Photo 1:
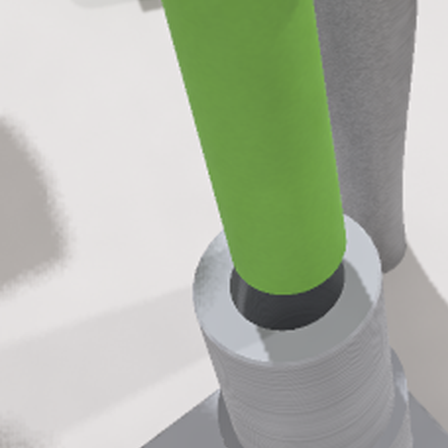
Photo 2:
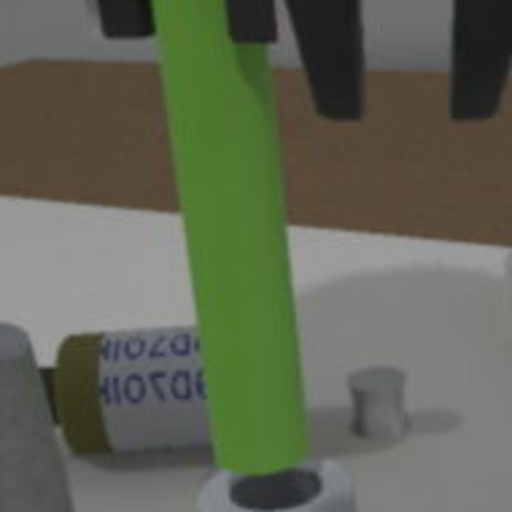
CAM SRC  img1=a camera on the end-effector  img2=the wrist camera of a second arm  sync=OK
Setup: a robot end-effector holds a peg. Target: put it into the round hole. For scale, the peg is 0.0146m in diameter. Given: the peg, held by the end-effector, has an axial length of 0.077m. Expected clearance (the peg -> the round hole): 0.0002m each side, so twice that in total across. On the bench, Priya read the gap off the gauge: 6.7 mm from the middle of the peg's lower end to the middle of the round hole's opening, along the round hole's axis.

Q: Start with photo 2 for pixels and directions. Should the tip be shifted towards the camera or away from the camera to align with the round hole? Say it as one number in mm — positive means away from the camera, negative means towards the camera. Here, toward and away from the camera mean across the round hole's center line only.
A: 0.5
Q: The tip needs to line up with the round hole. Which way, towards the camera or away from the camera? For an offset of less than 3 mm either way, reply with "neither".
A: neither
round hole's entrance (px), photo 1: (287, 279)
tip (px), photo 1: (289, 244)
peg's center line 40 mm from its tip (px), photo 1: (248, 46)
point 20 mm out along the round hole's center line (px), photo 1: (269, 195)
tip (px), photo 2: (262, 453)
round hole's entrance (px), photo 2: (276, 488)
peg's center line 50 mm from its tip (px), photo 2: (223, 129)
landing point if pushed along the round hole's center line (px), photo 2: (267, 491)
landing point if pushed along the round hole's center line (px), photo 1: (294, 270)
